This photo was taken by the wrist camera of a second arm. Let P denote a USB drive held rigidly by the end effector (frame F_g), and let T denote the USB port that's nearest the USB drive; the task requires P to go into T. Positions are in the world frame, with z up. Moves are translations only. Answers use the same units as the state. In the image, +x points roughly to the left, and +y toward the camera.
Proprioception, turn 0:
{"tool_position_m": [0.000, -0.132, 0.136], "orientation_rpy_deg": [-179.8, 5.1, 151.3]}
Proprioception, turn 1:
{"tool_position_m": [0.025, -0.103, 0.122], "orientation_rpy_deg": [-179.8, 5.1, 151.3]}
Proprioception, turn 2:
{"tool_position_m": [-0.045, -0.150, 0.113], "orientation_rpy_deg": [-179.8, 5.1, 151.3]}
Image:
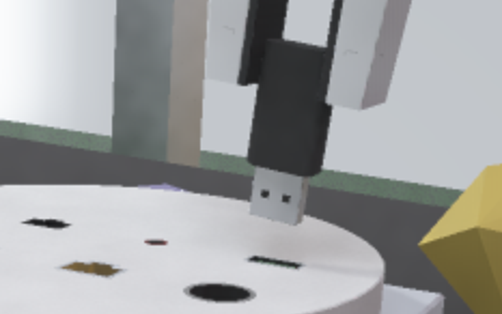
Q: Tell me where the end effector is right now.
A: [-0.045, -0.150, 0.113]
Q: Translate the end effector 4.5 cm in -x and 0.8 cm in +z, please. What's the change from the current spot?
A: [-0.045, 0.000, 0.008]
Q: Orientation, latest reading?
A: [-179.8, 5.1, 151.3]
